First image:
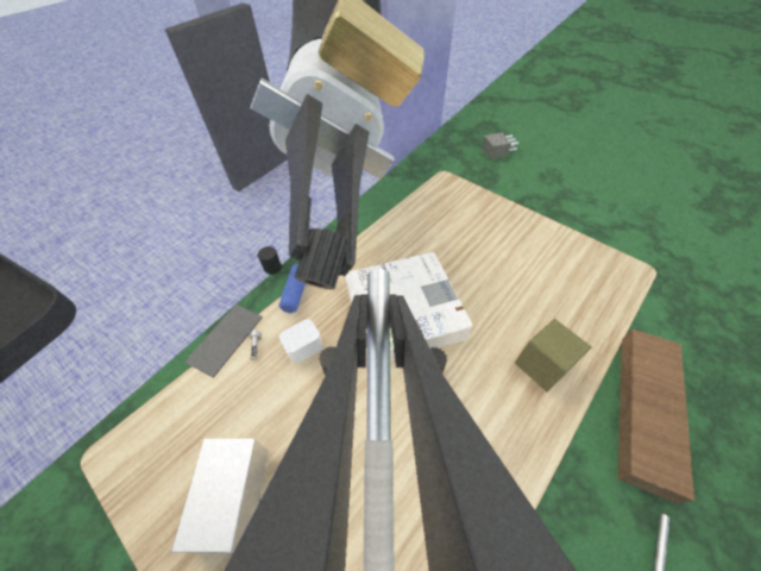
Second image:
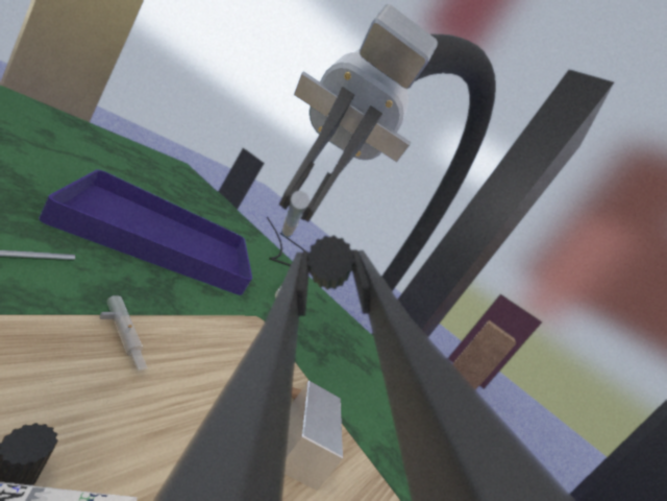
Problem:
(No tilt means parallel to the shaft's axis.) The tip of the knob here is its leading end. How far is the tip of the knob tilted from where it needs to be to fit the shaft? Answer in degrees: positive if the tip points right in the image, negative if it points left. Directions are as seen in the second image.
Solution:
+10°

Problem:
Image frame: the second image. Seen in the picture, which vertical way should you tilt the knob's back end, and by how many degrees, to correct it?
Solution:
Down, 12°

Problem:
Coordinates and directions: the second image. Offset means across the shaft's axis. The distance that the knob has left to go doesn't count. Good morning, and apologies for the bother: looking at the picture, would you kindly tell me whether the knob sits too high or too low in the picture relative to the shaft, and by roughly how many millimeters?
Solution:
Too low, by 30.5 mm

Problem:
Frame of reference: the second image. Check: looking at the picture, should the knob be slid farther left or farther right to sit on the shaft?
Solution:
Farther left
